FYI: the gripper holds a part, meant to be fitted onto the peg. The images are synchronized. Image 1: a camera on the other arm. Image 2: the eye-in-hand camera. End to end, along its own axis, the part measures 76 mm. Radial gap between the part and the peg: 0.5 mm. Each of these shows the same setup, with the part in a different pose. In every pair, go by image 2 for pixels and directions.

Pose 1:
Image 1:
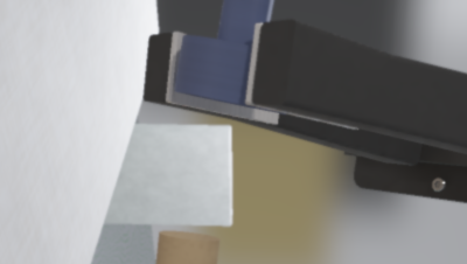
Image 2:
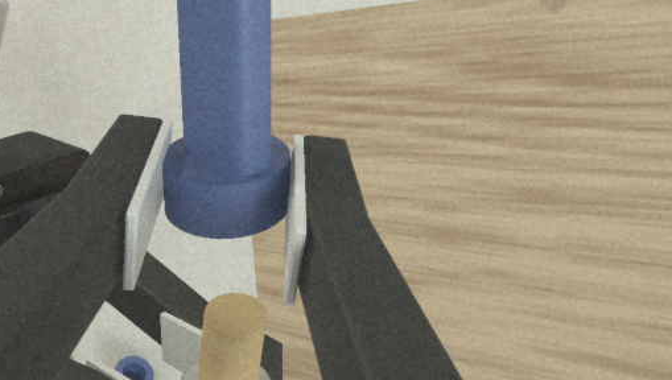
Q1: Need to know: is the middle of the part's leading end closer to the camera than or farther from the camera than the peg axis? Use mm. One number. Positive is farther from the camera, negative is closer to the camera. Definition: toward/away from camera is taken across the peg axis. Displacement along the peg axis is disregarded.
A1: -3.7

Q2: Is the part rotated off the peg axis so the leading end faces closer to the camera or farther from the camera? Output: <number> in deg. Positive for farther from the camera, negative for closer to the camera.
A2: -1
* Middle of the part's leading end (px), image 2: (228,205)
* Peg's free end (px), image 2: (235,313)

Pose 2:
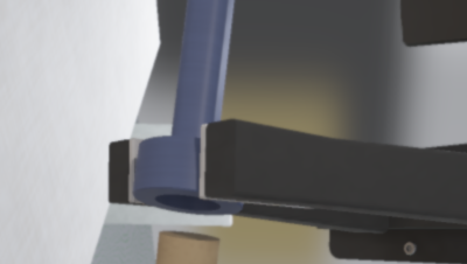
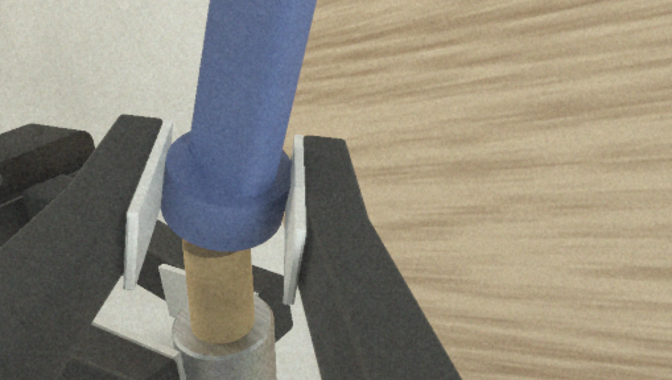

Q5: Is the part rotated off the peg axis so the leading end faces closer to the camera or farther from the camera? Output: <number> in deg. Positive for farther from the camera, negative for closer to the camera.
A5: 12
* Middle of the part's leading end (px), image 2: (222,207)
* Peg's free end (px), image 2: (216,237)

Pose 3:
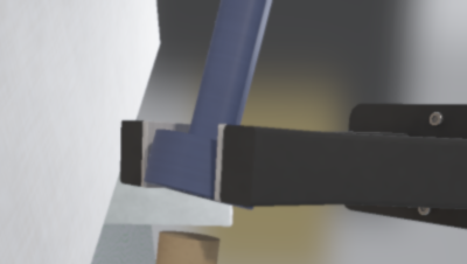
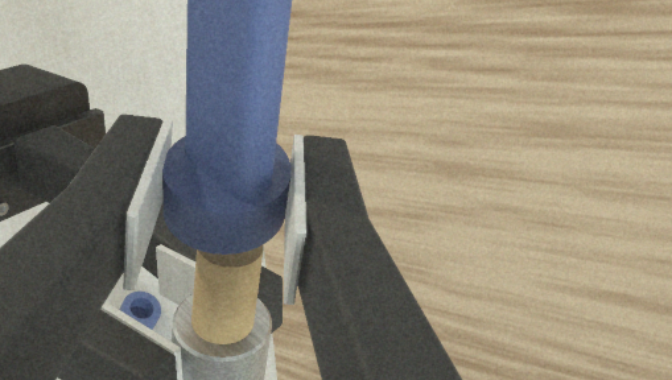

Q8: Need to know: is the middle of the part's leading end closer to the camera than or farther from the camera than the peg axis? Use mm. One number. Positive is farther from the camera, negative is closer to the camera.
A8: 0.3

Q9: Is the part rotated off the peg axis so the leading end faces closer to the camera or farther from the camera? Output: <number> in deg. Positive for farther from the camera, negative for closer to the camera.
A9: 9
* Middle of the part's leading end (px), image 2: (225,207)
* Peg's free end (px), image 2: (230,244)

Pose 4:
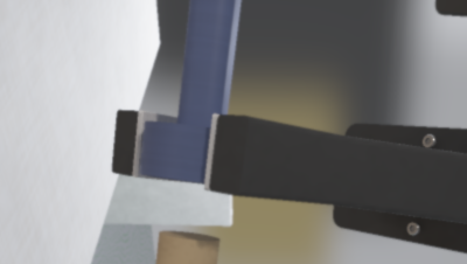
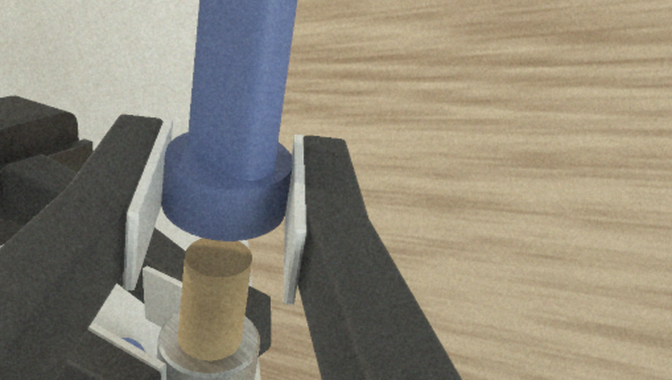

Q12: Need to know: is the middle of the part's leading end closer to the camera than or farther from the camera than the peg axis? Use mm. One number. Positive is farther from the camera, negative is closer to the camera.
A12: 0.0

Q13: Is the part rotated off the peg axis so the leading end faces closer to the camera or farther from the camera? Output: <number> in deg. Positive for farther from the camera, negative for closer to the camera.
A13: 0
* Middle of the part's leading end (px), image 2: (224,205)
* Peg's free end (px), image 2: (218,255)
